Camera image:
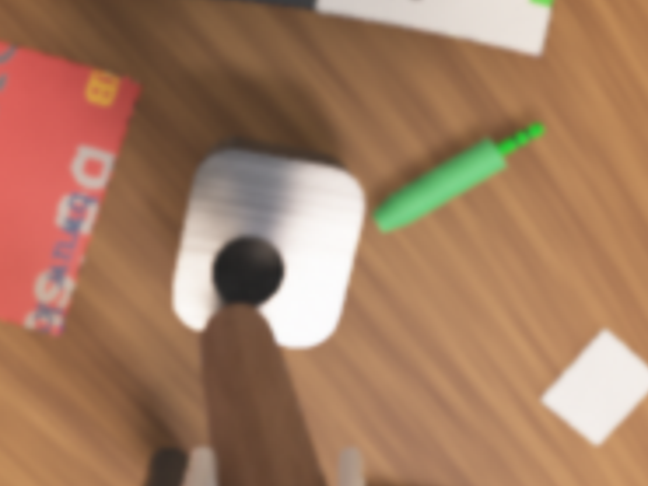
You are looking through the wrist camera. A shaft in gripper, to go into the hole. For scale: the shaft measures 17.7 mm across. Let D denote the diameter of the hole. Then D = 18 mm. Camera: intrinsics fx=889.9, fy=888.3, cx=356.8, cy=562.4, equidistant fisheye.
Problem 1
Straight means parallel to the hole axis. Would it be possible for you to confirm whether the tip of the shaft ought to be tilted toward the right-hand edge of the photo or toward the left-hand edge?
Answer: It ought to be tilted toward the right-hand edge.
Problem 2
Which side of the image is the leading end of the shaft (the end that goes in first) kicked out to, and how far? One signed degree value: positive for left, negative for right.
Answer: 5°
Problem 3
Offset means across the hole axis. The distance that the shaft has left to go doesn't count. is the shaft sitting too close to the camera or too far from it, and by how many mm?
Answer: too far from the camera, 13 mm
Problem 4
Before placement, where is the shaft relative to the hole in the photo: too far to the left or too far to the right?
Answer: It's too far to the left.
